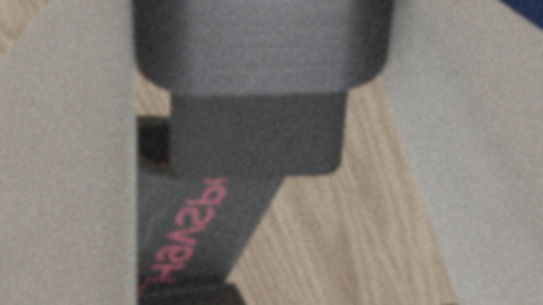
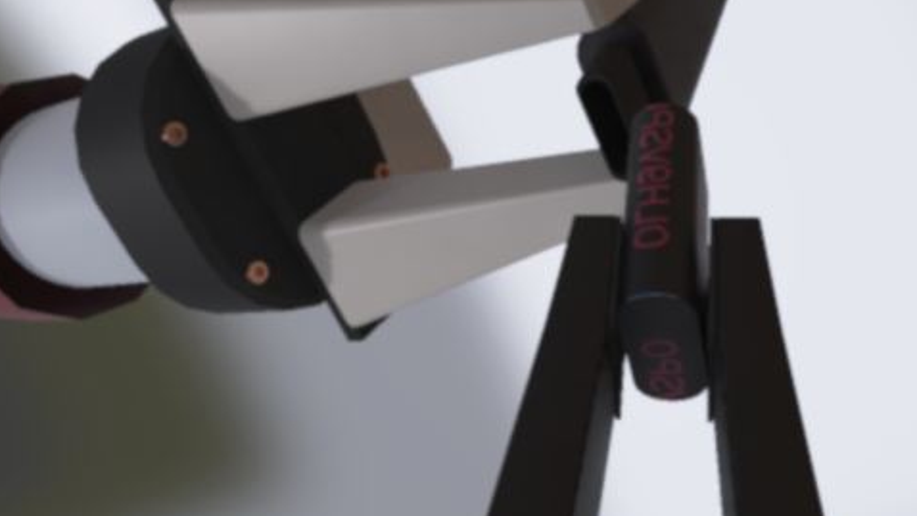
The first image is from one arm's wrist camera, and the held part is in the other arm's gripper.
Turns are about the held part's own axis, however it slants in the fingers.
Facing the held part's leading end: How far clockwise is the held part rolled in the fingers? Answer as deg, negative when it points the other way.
7
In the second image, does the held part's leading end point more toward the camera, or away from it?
Away
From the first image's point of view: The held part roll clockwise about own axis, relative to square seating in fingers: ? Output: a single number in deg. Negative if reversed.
7
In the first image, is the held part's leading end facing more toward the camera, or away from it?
Toward
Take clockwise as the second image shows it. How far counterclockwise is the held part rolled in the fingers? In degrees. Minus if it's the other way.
7
